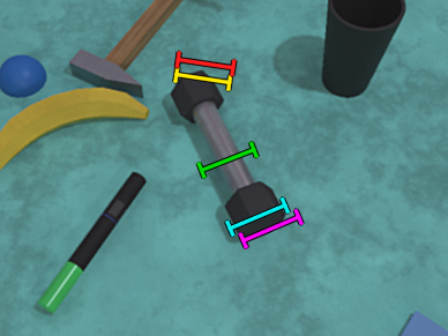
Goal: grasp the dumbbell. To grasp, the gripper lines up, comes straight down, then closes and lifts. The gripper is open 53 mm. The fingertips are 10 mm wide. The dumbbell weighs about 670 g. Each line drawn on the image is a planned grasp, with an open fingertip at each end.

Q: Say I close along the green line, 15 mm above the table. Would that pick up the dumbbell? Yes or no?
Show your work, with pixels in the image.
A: Open fingertips: (201, 170) and (253, 149)
Way in: clear.
The fingers overlap it by 16 mm from their tips.
Width at the pads: 23 mm
Once gripped, the pads press on it head-on.
Weight: about 670 g
Center of mass: (224, 150), 8 mm horizontally from the middle of where it's gripped
The pads can hold that.
Answer: Yes
